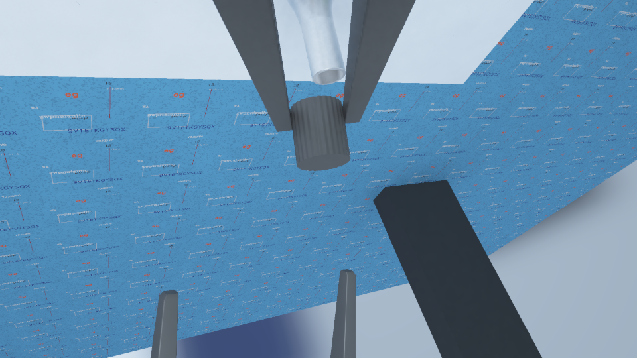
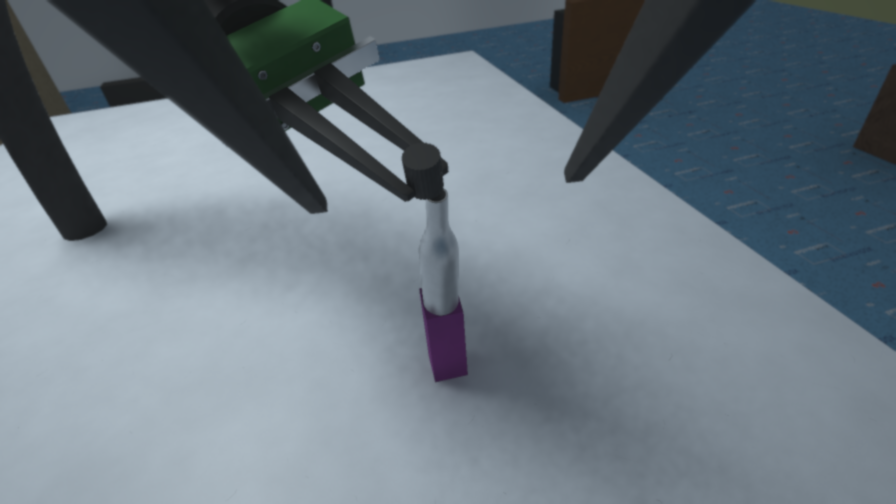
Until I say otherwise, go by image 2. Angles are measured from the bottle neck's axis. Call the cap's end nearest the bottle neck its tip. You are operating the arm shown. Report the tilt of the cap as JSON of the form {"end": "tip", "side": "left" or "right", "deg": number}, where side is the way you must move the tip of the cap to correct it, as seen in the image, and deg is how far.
{"end": "tip", "side": "left", "deg": 4}
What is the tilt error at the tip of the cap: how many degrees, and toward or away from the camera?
2° away from the camera
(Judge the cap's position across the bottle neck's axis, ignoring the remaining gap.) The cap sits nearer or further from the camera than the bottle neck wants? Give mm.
Nearer, 4 mm.
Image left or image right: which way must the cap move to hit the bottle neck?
Image right
